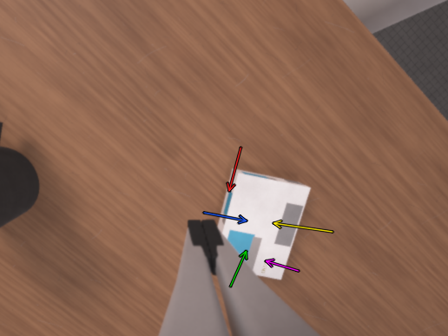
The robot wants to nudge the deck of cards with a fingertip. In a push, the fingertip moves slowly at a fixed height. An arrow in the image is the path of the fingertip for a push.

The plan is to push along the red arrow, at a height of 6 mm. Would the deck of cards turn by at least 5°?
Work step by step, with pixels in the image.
The push goes from (240, 147) to (229, 190).
In the image, it goes mostly down.
The center of mass is at (256, 223).
The push's line passes left of the center of mass.
Pushing down, left of the center of mass, turns it counterclockwise.
Answer: Yes
